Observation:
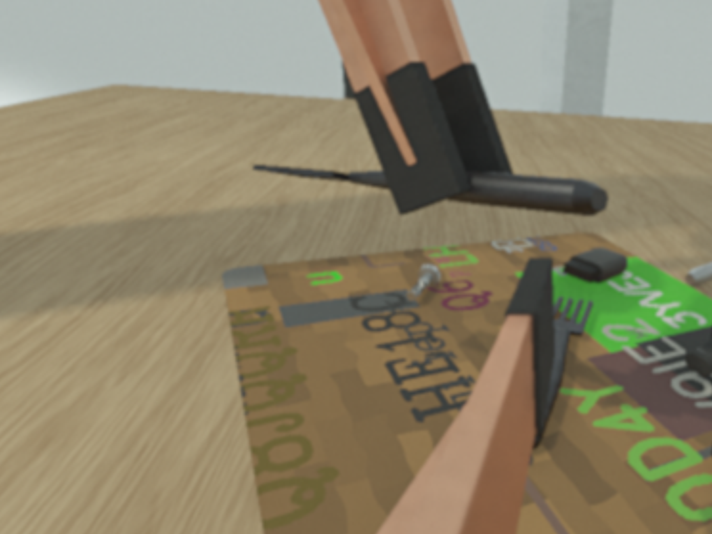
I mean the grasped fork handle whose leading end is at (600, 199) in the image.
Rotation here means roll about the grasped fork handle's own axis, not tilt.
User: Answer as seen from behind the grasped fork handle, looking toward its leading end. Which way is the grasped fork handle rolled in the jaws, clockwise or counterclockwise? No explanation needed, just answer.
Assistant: Counterclockwise
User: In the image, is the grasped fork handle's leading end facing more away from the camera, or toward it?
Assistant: Toward
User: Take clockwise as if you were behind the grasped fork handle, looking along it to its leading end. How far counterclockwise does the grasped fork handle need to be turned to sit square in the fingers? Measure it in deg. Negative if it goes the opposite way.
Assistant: -16.3
